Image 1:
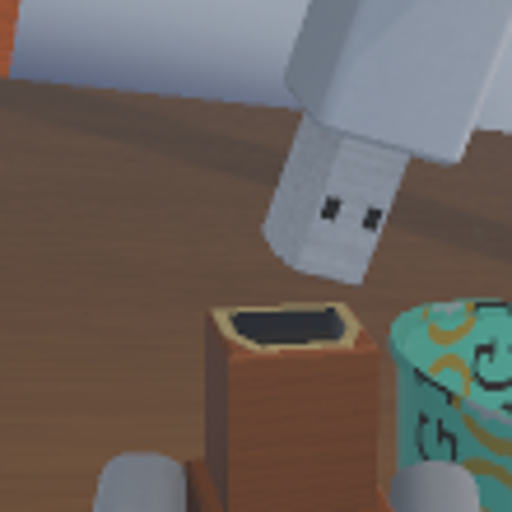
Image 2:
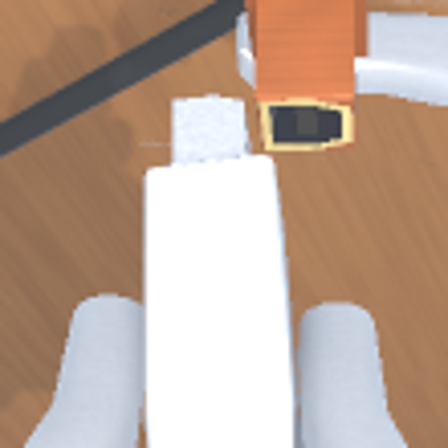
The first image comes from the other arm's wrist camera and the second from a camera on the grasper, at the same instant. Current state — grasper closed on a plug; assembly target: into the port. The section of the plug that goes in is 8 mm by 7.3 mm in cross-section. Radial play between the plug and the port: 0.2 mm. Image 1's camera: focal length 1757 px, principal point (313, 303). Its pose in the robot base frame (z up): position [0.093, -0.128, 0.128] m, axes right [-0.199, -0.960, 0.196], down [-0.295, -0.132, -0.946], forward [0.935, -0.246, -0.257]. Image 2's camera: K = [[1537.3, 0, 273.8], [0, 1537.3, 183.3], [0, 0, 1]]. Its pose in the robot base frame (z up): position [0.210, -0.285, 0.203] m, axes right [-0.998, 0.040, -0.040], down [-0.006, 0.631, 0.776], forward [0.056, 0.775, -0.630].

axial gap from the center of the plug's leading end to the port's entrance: 1.9 mm
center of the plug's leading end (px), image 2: (212, 123)
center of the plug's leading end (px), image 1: (316, 261)
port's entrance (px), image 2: (306, 125)
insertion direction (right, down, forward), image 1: [-0.02, 0.95, 0.31]
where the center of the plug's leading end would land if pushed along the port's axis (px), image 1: (315, 284)
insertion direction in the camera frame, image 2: [0.02, -0.88, 0.47]
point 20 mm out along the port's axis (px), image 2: (305, 293)
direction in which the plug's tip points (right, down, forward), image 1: [-0.33, 0.89, 0.32]
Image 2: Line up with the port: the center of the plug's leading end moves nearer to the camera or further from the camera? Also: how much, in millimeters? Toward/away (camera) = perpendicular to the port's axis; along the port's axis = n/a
further, 3.3 mm
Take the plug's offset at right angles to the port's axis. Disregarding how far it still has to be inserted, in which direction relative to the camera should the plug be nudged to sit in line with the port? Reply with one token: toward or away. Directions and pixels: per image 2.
away
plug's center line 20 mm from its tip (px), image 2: (218, 259)
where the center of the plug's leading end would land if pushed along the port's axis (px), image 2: (212, 107)
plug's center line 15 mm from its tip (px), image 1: (380, 88)
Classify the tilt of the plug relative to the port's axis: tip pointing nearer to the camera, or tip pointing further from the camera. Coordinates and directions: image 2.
further
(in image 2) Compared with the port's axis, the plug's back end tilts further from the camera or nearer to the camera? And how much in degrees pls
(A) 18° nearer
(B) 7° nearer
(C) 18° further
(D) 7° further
A
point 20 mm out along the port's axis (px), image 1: (293, 62)
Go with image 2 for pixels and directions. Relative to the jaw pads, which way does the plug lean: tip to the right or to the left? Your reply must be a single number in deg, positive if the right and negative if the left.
-3
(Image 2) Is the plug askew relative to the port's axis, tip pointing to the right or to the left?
left
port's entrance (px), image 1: (290, 327)
